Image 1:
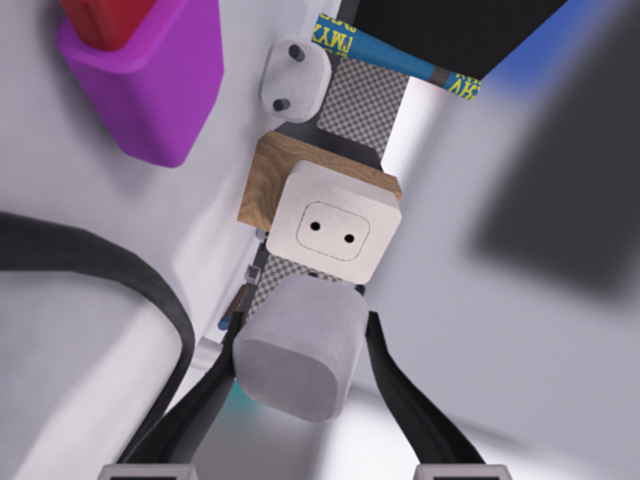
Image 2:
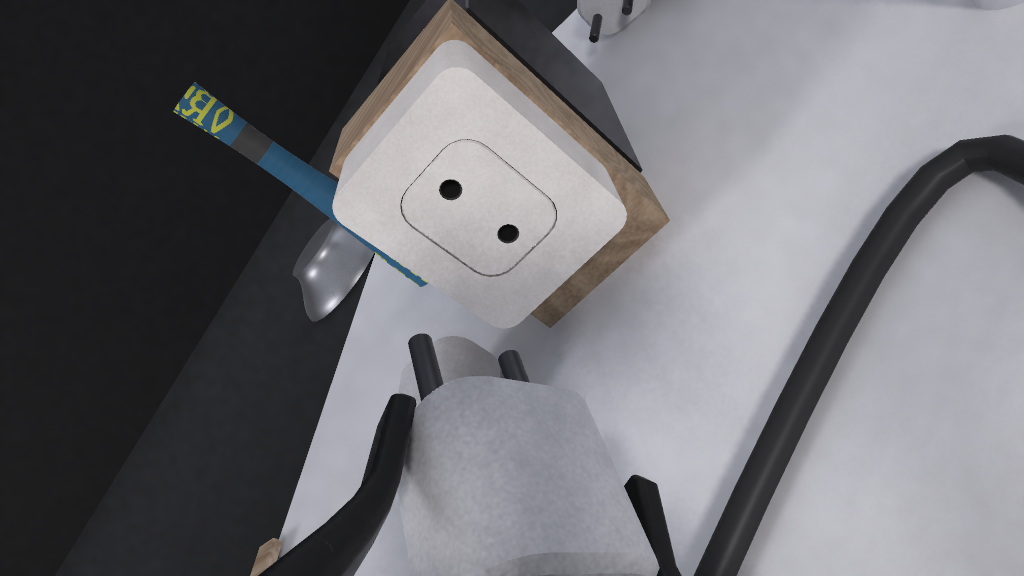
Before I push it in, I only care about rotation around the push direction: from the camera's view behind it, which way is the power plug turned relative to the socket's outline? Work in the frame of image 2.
Counterclockwise
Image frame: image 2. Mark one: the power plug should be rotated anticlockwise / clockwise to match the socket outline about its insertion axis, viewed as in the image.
clockwise
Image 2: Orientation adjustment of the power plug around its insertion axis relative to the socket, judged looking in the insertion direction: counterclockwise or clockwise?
clockwise
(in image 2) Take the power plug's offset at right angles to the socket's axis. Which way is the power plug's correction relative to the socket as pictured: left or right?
Right
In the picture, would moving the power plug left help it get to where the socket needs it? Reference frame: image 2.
No
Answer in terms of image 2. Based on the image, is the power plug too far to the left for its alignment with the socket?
Yes
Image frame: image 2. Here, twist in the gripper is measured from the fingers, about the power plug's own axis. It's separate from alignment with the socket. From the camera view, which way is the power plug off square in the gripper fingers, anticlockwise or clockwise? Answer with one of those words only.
clockwise
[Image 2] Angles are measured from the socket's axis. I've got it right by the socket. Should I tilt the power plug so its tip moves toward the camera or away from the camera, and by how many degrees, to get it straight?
Tip away from the camera, 9°
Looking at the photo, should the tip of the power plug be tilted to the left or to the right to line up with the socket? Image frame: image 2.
To the right.
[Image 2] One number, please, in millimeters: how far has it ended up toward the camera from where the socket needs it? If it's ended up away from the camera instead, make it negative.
-2.1 mm
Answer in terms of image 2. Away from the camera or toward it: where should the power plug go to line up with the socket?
Toward it
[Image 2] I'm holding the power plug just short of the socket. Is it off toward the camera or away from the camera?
It's off away from the camera.
